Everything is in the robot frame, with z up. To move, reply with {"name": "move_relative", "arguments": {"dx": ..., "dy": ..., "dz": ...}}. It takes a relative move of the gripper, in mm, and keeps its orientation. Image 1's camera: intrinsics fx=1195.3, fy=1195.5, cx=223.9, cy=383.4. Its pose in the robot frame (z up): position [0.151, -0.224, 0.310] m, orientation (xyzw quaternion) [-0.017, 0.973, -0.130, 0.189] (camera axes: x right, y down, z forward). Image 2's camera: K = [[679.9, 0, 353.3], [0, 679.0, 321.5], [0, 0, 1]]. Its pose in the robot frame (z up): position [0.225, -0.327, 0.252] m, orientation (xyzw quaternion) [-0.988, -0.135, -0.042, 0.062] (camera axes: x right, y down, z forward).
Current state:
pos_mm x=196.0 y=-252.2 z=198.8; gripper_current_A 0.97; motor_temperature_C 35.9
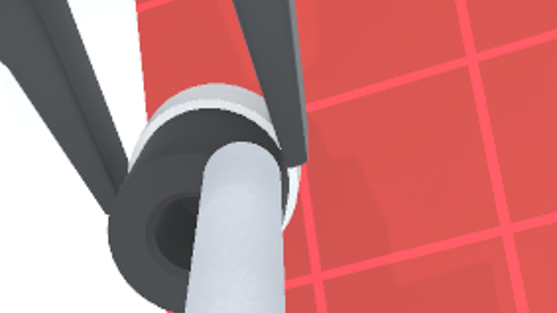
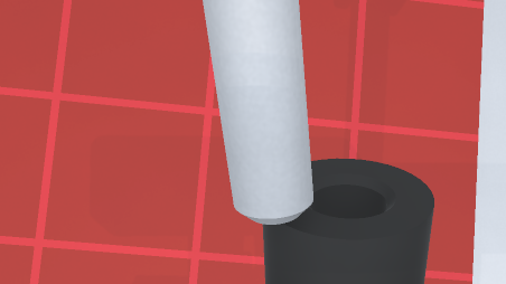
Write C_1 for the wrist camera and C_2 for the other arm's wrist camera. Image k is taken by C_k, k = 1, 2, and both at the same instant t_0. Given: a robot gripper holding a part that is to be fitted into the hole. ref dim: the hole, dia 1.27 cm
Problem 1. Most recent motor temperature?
35.9 C

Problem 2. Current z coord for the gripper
198.8

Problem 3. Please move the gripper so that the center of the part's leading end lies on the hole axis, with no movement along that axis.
{"name": "move_relative", "arguments": {"dx": 9.7, "dy": 8.0, "dz": -4.9}}
